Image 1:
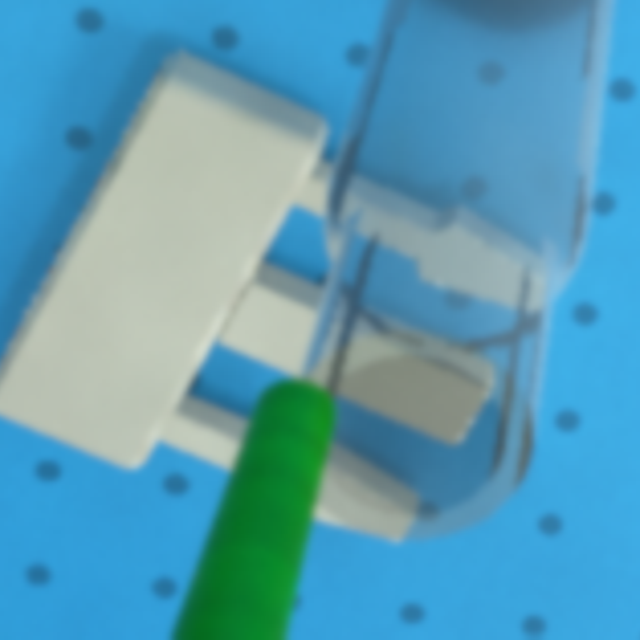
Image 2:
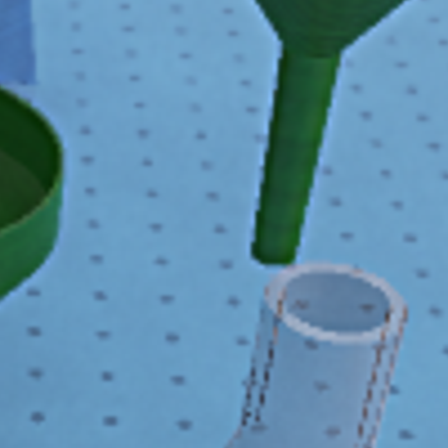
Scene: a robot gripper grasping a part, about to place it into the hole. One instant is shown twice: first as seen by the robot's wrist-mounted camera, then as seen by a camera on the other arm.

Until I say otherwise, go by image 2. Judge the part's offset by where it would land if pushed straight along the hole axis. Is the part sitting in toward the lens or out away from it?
out

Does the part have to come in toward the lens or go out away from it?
in

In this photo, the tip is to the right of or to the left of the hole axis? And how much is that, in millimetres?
left, 8 mm

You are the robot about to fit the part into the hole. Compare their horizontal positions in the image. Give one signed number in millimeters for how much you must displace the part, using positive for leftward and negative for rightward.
-8 mm

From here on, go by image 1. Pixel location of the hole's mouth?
(410, 436)

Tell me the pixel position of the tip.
(295, 413)

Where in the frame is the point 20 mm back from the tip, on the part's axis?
(231, 628)

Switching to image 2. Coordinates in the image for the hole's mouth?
(335, 301)

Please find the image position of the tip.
(273, 254)

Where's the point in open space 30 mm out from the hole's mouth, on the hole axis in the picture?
(387, 64)

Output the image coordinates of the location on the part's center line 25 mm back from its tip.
(310, 57)

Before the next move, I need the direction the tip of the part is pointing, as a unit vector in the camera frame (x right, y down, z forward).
[-0.03, 0.80, 0.60]

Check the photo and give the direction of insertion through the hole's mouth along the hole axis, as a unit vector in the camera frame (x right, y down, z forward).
[-0.03, 0.80, 0.60]

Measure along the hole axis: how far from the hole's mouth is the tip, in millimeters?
4 mm

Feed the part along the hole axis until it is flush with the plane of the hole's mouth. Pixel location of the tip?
(268, 281)

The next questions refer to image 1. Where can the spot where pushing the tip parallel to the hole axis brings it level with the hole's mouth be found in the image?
(305, 379)
